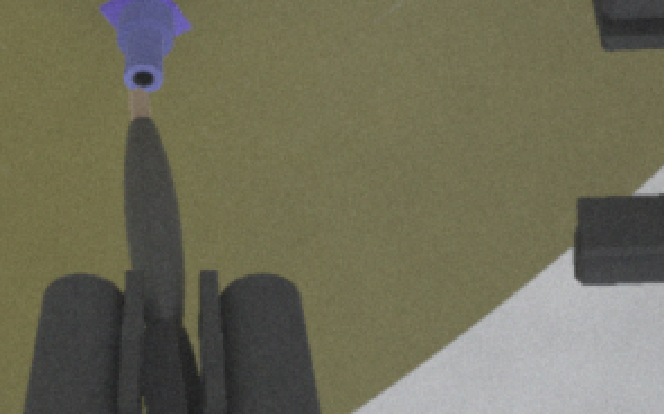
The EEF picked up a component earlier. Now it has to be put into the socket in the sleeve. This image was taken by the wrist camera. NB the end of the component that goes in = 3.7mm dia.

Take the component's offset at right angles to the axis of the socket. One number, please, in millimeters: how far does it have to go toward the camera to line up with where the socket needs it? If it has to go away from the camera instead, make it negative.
-4.9 mm
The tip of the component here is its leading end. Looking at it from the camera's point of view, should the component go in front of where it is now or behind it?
behind
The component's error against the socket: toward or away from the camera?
Toward
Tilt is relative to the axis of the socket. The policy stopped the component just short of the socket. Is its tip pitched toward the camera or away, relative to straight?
Its tip is pitched away from the camera.
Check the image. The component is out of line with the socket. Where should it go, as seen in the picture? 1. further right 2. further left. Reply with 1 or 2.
1
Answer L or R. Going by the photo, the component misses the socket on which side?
L
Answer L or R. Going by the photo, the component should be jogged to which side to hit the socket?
R
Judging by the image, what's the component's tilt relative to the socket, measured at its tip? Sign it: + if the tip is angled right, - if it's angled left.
-5.4°
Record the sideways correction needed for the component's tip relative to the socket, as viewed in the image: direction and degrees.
Right, 5.4°
